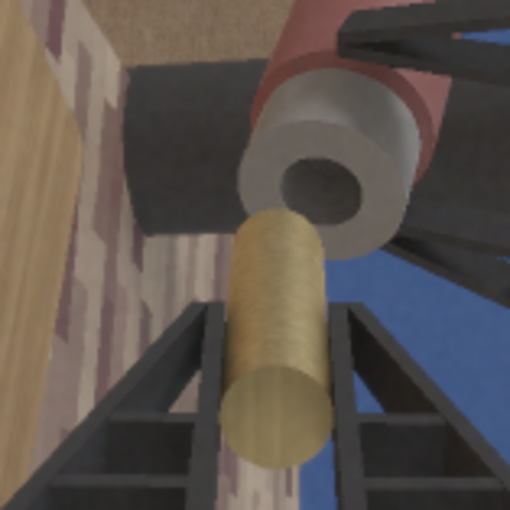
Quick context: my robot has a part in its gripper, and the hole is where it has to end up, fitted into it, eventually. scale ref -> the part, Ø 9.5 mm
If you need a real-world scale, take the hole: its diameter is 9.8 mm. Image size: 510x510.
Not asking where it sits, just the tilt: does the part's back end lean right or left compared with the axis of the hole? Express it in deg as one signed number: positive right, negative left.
7

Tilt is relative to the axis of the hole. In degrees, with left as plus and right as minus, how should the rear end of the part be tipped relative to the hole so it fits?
+7°

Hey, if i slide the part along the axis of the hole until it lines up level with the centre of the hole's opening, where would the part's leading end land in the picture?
(316, 141)

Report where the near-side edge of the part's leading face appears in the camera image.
(289, 210)

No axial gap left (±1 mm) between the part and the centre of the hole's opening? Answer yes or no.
no

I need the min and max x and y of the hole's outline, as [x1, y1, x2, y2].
[280, 157, 362, 226]

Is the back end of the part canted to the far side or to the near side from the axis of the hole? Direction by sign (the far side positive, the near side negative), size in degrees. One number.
-20

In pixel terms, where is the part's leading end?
(277, 252)

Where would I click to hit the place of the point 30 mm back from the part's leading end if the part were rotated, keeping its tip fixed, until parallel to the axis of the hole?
(206, 454)

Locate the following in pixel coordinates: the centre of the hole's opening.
(321, 192)

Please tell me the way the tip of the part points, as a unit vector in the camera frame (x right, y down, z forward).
[0.02, -0.28, 0.96]

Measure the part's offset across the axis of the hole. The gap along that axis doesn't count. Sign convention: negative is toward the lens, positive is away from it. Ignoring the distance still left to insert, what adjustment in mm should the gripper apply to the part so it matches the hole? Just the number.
7

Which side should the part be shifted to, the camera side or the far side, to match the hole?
The far side, 7 mm.
